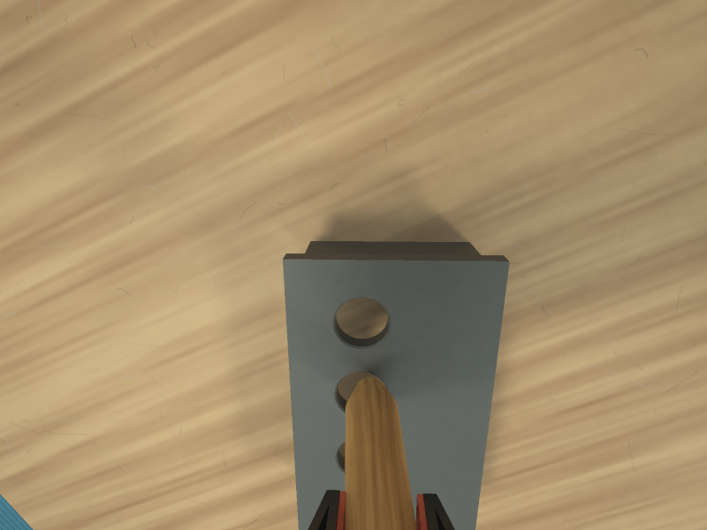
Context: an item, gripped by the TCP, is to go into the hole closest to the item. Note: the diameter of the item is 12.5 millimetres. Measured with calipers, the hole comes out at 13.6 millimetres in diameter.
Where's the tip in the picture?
[370, 387]
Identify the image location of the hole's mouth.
[361, 395]
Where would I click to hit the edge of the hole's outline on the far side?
[361, 416]
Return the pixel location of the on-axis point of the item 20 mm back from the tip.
[374, 451]
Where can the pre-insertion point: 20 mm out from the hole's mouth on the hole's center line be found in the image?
[360, 452]
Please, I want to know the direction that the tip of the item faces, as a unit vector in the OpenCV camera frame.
[-0.01, -0.40, 0.92]
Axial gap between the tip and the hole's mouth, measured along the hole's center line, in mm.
1.8 mm
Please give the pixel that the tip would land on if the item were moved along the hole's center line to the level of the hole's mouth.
[369, 383]
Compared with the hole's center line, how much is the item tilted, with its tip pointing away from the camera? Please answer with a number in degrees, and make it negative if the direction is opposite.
-5
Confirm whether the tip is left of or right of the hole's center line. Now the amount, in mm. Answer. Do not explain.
right, 2.2 mm
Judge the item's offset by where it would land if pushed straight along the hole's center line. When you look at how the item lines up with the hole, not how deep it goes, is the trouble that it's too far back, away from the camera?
No
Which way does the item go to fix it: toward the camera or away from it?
Away from the camera, 3.5 mm.
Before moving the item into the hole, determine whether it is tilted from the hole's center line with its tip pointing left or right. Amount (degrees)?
left, 3 deg
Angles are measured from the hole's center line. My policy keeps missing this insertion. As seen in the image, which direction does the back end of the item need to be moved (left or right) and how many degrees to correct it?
Left, 3 degrees
